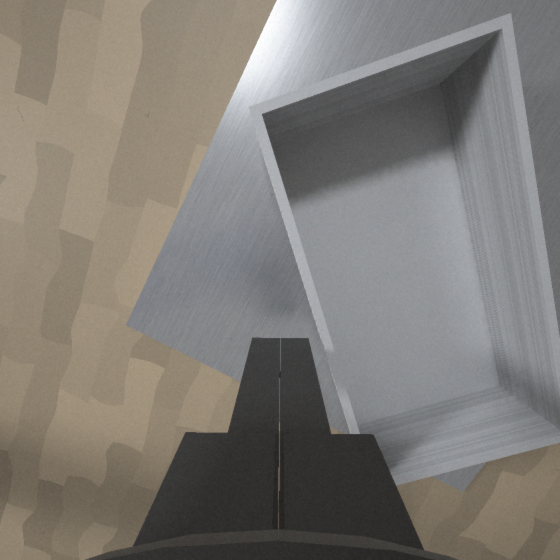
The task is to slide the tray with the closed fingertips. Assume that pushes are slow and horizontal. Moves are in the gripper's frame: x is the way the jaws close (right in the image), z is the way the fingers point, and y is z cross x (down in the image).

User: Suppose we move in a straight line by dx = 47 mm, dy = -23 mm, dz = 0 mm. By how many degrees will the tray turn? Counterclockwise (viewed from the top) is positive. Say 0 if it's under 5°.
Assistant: 0

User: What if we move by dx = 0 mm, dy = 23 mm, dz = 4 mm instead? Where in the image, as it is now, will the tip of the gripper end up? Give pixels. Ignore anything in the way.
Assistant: [279, 385]

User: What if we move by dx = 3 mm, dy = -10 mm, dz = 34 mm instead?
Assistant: [284, 310]

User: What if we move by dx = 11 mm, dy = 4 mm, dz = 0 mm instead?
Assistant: [302, 356]

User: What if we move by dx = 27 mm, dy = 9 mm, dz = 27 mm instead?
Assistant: [325, 344]
